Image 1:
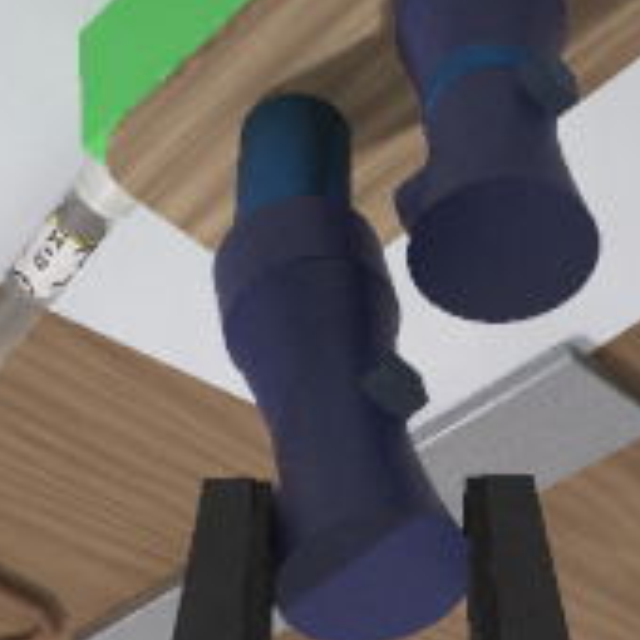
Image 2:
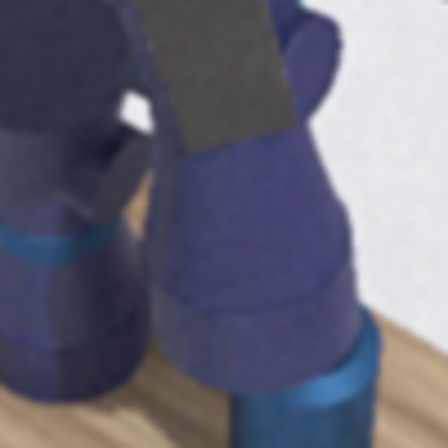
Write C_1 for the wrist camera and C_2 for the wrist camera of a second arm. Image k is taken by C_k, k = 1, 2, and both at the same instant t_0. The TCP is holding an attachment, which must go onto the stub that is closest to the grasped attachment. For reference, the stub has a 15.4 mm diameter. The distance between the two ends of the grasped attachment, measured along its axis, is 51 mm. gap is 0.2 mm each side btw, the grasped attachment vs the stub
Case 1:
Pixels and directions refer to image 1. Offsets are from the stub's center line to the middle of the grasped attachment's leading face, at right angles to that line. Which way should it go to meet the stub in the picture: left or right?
Left

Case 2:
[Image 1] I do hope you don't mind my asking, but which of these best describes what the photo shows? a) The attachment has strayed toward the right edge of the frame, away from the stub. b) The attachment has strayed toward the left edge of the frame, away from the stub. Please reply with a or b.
a

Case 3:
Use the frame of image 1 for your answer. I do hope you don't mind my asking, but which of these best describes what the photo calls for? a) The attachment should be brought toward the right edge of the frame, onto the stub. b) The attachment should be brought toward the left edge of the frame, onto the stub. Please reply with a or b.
b

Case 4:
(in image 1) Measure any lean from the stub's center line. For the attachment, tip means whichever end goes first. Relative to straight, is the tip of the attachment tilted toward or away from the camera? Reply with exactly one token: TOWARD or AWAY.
AWAY

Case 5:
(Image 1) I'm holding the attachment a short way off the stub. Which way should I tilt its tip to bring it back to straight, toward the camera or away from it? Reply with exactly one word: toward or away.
toward

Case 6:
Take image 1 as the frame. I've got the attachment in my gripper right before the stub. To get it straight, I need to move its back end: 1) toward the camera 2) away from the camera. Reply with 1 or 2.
2

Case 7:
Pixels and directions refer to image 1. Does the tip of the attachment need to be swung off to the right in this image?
Yes.

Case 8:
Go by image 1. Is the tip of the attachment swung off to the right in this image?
No.

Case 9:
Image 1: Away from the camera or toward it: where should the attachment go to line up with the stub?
Away from it
